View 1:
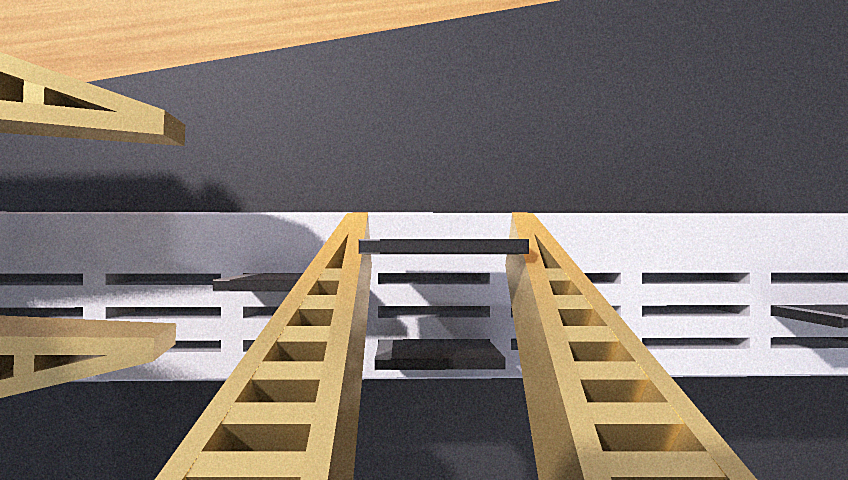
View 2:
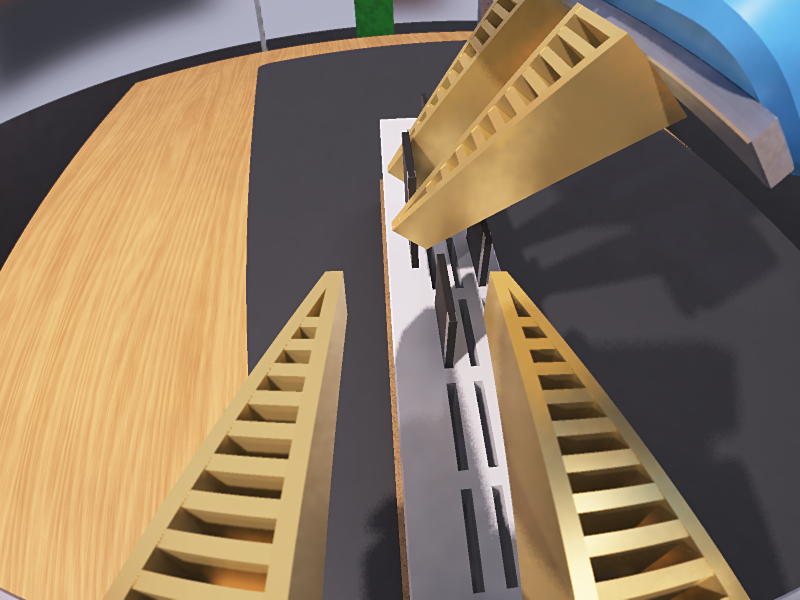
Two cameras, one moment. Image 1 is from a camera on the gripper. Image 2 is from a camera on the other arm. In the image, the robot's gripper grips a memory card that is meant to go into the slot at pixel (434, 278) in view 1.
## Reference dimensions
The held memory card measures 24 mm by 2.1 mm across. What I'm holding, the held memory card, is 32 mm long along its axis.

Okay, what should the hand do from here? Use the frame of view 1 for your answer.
Shift the memory card 6 mm down in the image. Then push it straight in.
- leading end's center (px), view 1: [436, 249]
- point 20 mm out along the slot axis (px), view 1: [440, 285]
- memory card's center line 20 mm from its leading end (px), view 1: [440, 247]
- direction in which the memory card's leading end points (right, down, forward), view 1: [0.00, 0.02, 1.00]
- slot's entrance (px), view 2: [432, 262]
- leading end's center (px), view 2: [412, 241]
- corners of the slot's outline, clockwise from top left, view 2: [424, 239], [431, 238], [440, 289], [432, 289]
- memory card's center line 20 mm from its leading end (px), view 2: [409, 188]
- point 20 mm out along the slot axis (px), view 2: [433, 213]
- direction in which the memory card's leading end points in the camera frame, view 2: [0.05, 0.65, 0.76]
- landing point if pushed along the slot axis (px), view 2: [412, 264]
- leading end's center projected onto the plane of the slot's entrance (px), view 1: [433, 249]

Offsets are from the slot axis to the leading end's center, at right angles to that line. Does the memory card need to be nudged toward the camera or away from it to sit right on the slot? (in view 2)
Away from it
